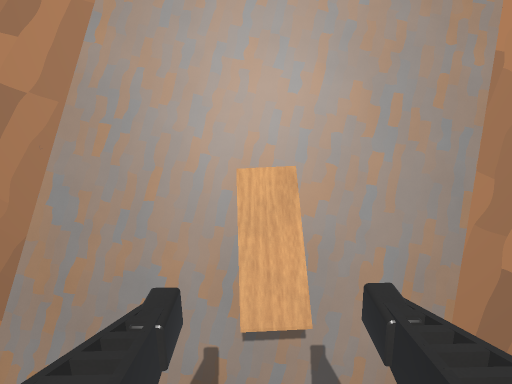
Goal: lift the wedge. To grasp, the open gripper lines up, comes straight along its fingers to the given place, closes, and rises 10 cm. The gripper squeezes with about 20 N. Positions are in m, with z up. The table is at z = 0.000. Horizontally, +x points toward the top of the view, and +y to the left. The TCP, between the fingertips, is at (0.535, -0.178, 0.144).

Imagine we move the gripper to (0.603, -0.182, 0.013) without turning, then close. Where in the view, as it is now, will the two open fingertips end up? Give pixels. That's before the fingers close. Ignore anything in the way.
(228, 175) and (311, 173)

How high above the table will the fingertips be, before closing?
0.013 m

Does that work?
No.
